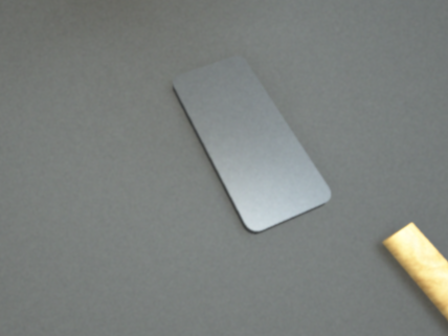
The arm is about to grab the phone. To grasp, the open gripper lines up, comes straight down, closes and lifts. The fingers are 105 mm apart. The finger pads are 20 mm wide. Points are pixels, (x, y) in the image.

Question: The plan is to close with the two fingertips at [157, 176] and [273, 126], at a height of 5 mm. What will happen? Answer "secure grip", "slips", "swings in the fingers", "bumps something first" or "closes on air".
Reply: bumps something first
